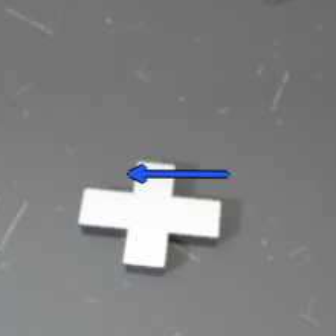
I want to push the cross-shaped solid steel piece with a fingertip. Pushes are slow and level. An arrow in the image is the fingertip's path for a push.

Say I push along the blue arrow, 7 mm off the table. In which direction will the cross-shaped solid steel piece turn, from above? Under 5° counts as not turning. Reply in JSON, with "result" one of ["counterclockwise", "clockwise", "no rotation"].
{"result": "counterclockwise"}
